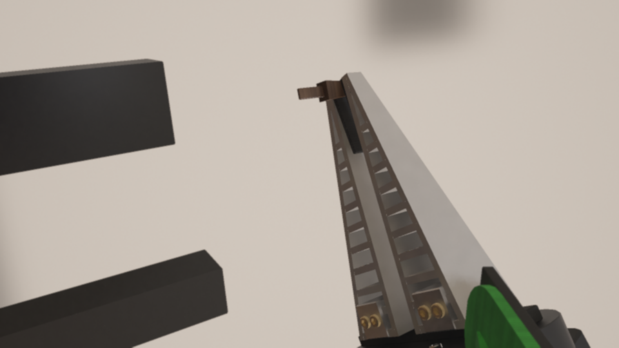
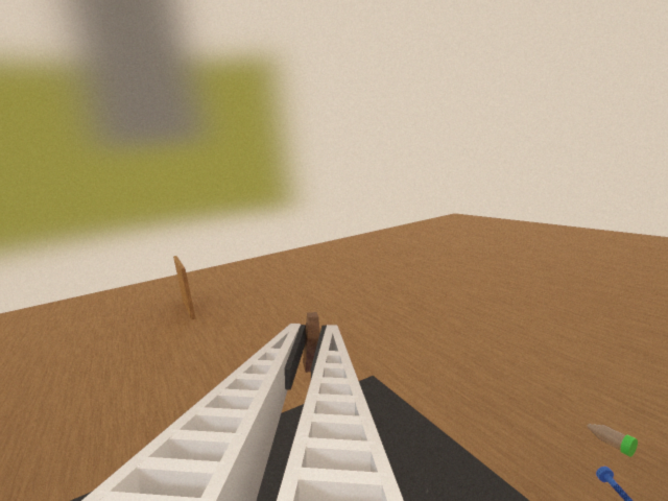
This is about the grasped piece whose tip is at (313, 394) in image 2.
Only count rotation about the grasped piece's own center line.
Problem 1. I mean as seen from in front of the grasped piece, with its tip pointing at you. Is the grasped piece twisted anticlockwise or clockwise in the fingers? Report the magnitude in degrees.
Clockwise, 17°
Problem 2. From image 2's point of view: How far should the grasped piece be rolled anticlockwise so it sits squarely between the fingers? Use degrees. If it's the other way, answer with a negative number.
-17
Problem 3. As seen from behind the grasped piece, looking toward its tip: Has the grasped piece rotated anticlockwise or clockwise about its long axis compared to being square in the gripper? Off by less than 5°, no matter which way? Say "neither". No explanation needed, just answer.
Anticlockwise
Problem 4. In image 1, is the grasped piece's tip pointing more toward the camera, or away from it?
Toward
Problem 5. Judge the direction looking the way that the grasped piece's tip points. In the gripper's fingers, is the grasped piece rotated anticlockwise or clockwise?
Anticlockwise
